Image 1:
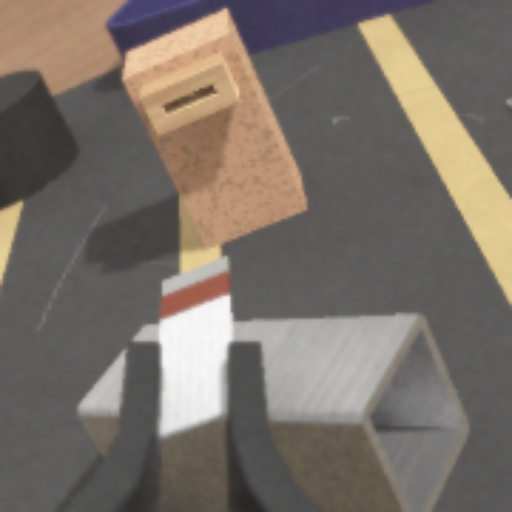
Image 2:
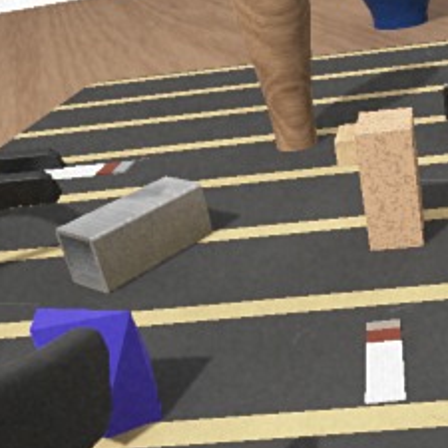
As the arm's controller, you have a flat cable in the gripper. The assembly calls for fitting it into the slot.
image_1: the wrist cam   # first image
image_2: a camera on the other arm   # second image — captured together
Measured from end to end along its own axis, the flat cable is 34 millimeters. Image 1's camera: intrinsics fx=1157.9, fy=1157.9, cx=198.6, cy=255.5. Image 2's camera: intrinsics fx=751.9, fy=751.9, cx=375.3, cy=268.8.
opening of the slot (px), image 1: [189, 100]
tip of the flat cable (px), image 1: [196, 270]
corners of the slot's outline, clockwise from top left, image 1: [162, 106], [213, 84], [217, 93], [166, 115]
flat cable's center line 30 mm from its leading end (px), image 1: [193, 402]
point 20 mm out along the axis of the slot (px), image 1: [188, 140]
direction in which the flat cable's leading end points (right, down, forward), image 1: [0.01, -0.46, 0.89]
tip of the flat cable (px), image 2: [129, 166]
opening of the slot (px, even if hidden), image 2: [339, 145]
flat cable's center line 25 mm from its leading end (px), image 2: [57, 173]
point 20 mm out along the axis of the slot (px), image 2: [277, 151]
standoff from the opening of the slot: 69.1 mm
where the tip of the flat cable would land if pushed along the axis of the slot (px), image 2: [338, 145]
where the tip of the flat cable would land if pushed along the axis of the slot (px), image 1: [196, 93]
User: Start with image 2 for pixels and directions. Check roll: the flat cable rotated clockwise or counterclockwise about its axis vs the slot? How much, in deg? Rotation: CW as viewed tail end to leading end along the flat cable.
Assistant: 0.0 degrees
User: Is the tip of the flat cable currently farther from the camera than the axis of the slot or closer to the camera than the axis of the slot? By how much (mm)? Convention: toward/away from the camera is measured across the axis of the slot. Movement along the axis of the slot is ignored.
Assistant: closer, 1.8 mm
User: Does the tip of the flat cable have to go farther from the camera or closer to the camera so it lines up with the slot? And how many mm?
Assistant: farther, 1.8 mm
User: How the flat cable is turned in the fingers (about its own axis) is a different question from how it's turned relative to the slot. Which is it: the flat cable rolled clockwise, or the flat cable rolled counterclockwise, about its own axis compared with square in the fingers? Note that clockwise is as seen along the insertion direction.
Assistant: counterclockwise
